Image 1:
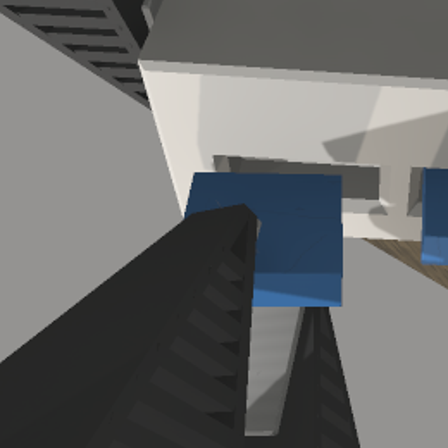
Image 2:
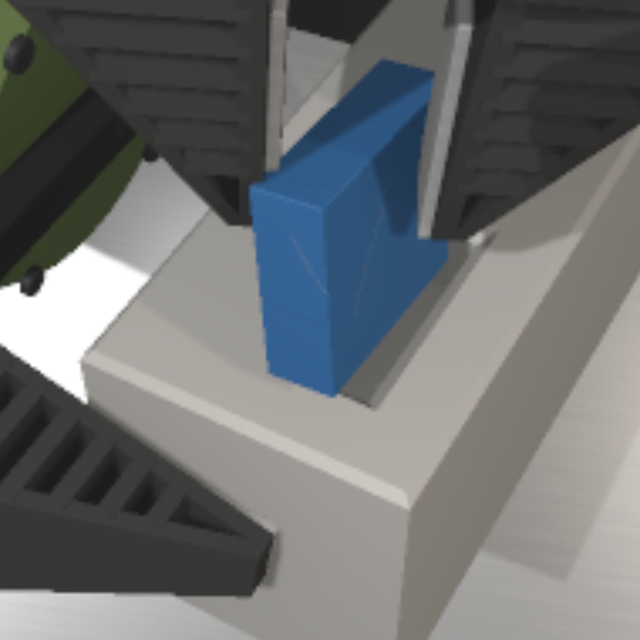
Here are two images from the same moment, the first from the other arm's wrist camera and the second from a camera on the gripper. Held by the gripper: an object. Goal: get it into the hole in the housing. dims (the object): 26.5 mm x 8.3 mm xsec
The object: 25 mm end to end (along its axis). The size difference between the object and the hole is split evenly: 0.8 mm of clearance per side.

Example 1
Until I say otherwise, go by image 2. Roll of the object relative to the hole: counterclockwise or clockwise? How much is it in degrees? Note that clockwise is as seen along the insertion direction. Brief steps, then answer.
Across its leading end, its midline runs from [329, 305] to [393, 327]
Matched to the hole, that would run from [329, 305] to [394, 326]
So it's rolled about 1° clockwise
=> clockwise, 1 deg
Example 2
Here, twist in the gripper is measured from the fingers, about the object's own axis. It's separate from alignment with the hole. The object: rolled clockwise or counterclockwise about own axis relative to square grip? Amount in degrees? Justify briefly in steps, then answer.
Across its leading end, its midline runs from [329, 305] to [393, 327]
Square in the fingers, that would run from [324, 316] to [398, 315]
So it's rolled about 29° clockwise
=> clockwise, 29 deg
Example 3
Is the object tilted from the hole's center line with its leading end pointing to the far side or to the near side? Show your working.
Leading end at [361, 316]
20 mm back along its center line: [355, 167]
If it were straight, that would be at [367, 183]
The difference has a component of 17.2 px to the far side
At about 6.69 px/mm, that's 17.2 / 6.69 = 2.6 mm
Its rear end leans asin(2.6 / 20) = 7° that way, so its leading end points to the near side
=> near side
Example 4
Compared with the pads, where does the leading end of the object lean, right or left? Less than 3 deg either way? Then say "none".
right
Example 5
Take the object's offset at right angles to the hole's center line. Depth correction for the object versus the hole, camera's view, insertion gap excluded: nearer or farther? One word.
farther
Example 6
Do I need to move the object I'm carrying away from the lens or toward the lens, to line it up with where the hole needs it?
I need to move it away from the lens.
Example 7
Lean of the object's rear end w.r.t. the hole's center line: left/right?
left
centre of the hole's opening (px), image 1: [304, 186]
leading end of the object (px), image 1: [270, 190]
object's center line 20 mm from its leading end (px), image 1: [261, 269]
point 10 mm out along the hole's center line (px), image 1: [297, 227]
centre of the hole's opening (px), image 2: [387, 293]
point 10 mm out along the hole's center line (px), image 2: [392, 231]
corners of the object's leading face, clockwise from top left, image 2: [385, 242], [447, 261], [333, 399], [268, 375]
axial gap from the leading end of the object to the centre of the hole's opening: 1.7 mm
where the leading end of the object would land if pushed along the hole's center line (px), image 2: [361, 326]
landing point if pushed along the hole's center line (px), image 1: [271, 183]
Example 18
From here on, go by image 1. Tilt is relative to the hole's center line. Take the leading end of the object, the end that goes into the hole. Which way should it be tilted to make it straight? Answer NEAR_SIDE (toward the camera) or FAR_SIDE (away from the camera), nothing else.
NEAR_SIDE
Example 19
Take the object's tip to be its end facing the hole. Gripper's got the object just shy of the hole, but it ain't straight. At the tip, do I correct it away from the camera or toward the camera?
Toward
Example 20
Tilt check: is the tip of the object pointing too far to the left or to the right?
left
